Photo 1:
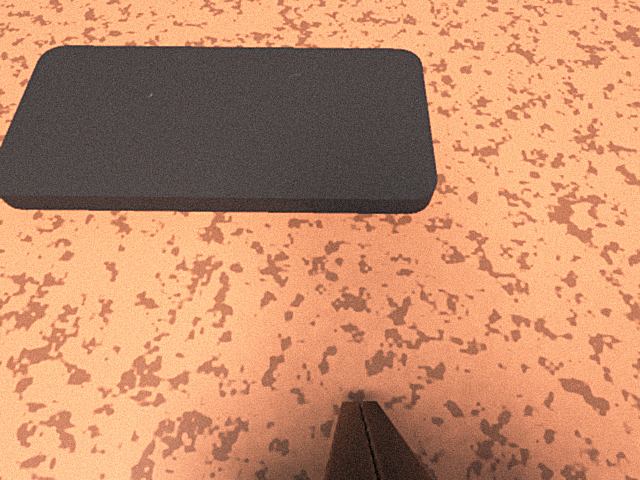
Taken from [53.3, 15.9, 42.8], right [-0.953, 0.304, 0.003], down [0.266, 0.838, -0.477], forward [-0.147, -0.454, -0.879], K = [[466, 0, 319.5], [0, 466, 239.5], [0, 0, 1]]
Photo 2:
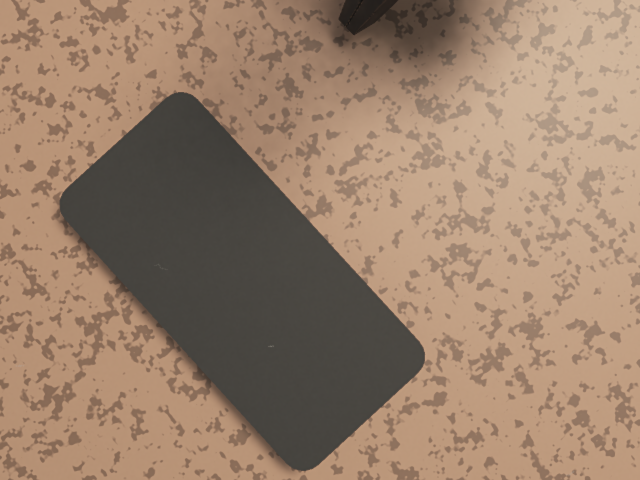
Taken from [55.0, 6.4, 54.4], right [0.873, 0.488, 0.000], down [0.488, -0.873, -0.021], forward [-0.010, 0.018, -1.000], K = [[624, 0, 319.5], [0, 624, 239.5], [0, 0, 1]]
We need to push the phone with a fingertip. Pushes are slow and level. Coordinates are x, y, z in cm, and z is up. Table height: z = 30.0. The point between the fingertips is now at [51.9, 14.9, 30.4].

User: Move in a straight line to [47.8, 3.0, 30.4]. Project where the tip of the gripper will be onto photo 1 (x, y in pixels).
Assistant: [354, 70]

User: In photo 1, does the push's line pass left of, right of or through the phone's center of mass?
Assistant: Right of it

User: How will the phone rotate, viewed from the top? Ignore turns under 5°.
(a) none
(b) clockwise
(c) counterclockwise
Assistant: c
